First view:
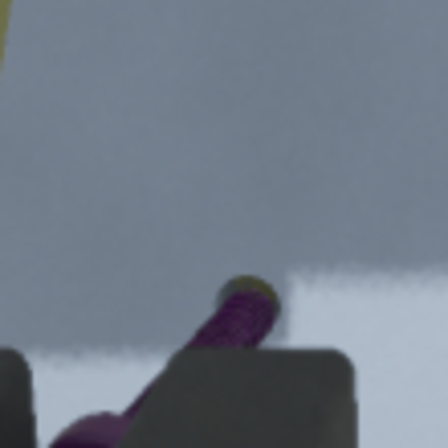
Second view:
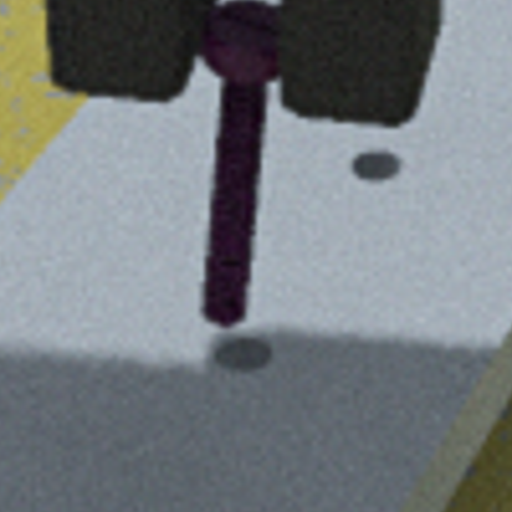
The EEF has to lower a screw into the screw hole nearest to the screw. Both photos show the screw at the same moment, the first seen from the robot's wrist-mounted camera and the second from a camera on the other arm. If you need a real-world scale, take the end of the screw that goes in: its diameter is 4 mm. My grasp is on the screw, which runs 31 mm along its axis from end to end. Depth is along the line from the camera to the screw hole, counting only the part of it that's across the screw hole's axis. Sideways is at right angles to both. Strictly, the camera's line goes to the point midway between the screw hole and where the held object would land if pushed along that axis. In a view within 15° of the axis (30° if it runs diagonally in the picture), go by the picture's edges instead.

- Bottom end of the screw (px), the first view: (249, 314)
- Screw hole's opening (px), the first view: (247, 306)
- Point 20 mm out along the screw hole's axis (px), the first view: (198, 418)
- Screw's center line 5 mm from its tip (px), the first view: (228, 338)
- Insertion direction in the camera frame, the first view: [-0.03, -0.25, 0.97]
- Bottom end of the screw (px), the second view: (223, 313)
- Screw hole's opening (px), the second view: (244, 354)
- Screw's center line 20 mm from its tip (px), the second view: (240, 130)
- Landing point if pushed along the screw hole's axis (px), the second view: (227, 365)
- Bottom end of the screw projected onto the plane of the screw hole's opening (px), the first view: (261, 286)

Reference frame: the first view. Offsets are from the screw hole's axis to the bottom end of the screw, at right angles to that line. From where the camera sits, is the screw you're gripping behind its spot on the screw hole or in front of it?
In front

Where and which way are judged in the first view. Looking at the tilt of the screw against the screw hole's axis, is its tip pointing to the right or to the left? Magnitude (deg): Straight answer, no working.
8° right
